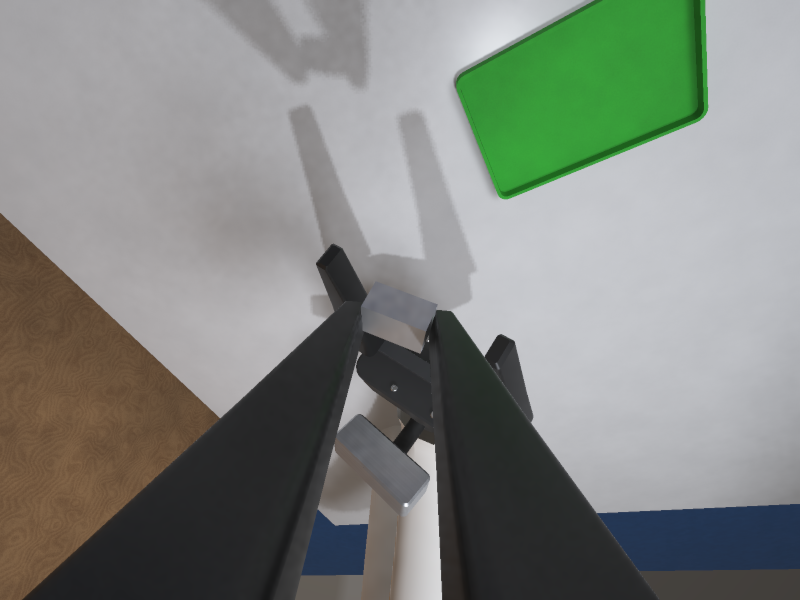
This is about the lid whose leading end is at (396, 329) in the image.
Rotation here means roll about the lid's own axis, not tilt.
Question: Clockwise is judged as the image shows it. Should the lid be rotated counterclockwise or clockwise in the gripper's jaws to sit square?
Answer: Counterclockwise
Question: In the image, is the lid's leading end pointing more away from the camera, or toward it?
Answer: Away
